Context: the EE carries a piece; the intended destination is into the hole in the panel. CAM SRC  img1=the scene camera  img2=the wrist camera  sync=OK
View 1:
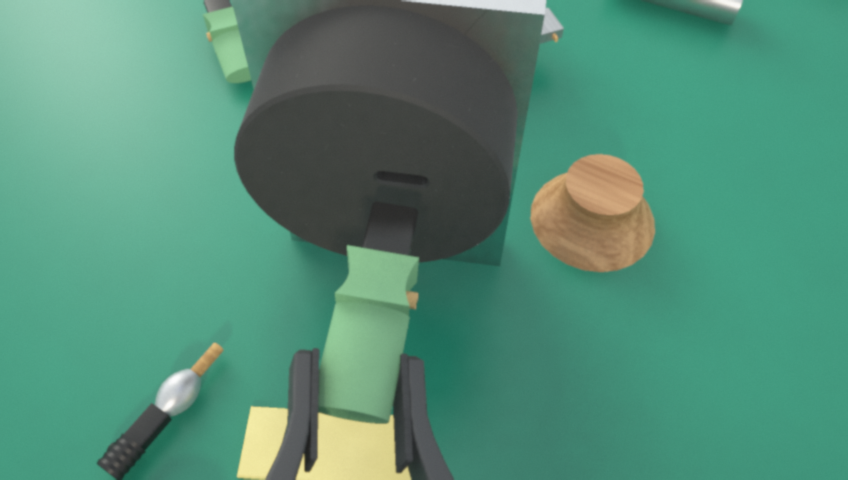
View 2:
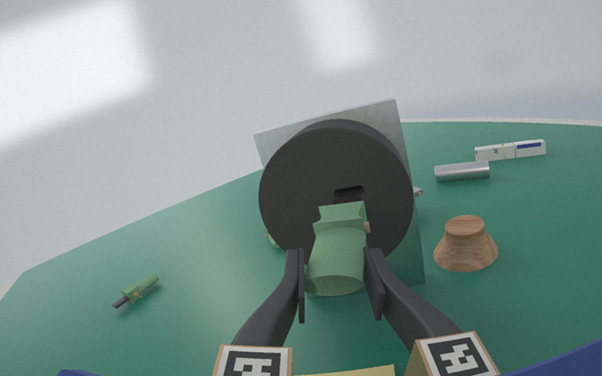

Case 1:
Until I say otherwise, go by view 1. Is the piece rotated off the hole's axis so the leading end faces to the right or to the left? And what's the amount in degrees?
Right, 0.9 degrees
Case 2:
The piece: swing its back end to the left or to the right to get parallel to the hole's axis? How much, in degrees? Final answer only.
Right, 0.9 degrees
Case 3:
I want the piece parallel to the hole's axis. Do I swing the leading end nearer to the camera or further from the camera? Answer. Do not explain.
Further
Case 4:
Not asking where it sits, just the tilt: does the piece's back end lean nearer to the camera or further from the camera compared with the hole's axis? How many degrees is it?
Further, 3.9 degrees
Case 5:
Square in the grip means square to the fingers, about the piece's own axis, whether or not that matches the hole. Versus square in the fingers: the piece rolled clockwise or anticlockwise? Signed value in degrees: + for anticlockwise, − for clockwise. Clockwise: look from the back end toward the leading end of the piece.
13.6
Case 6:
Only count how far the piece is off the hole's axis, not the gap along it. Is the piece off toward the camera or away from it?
toward
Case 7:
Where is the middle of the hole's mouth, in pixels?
(401, 179)
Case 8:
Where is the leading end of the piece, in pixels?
(395, 207)
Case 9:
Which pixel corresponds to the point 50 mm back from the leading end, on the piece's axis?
(363, 350)
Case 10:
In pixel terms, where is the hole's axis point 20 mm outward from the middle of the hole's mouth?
(391, 228)
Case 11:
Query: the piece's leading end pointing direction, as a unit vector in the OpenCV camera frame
[0.17, -0.85, 0.50]
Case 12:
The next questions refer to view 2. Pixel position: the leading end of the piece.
(347, 199)
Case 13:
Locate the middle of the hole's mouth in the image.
(349, 192)
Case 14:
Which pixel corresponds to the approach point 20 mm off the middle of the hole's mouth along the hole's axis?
(346, 206)
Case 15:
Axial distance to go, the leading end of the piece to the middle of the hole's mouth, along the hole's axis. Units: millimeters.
12.1 mm
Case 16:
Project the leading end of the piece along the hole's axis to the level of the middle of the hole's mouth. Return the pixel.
(348, 191)
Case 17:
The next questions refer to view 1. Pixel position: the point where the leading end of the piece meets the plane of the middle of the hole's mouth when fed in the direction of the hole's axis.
(401, 178)
